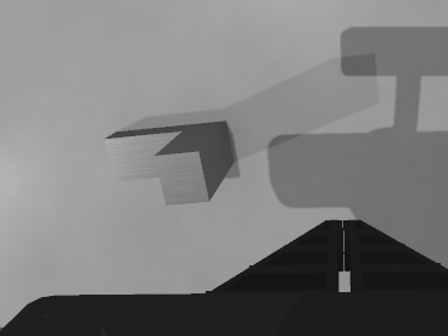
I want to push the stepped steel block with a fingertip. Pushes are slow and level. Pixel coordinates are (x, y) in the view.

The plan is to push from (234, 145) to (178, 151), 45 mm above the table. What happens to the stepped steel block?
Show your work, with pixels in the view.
In the view, it goes mostly left.
The center of mass is at (181, 156). Projected to the push's height, it's at (165, 173).
The push's line passes above the center of mass.
Pushing left, above the center of mass, turns it counterclockwise.
Answer: It slides, and turns counterclockwise by about 15° (seen from above).
